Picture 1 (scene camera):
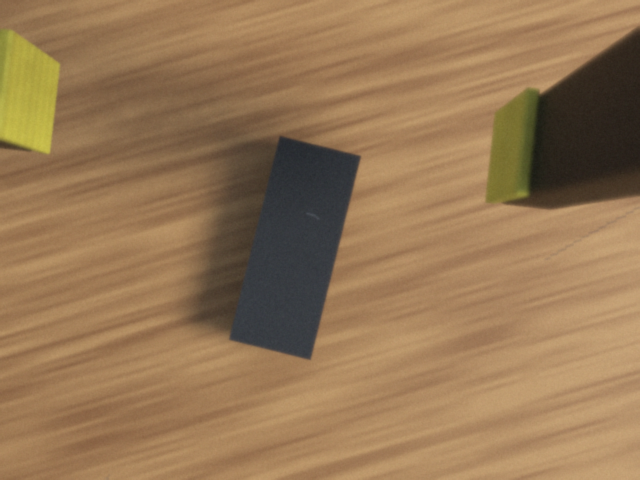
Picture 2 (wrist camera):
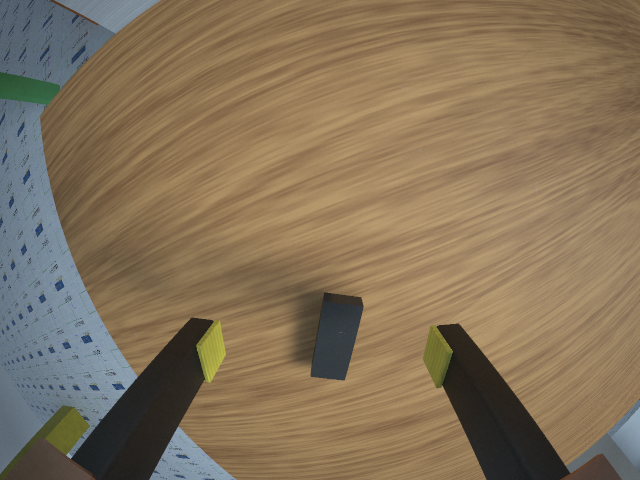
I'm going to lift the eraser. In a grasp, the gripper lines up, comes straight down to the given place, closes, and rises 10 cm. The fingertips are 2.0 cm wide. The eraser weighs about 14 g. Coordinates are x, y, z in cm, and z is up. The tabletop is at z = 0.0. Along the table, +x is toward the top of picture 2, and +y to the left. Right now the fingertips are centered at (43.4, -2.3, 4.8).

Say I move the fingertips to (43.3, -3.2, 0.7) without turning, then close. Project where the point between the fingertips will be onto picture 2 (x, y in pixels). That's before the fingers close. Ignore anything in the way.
(341, 307)

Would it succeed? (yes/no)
yes

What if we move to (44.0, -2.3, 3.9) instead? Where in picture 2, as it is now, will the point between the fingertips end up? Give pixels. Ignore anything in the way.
(324, 326)

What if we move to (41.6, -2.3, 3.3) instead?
(324, 357)
